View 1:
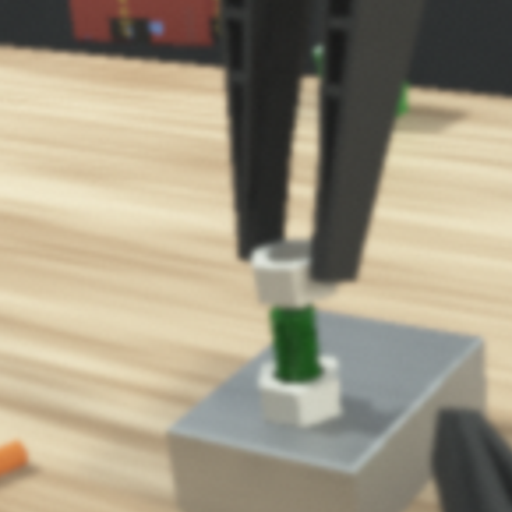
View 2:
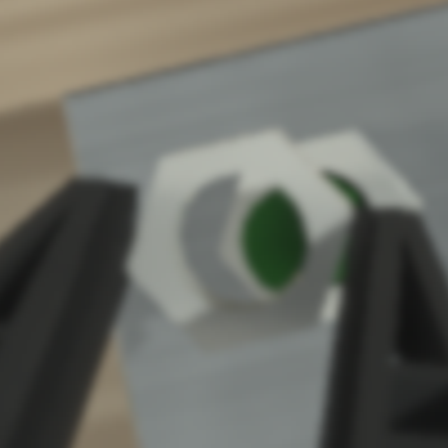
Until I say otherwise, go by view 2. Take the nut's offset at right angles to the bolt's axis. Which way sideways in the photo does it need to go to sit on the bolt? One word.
right

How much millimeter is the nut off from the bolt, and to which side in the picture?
2.8 mm to the left

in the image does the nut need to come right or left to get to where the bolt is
right

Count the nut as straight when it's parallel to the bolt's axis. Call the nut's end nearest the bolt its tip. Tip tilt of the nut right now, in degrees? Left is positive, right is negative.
+5°

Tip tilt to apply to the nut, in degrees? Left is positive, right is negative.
-5°

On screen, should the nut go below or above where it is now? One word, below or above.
below

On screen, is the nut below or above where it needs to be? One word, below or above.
above
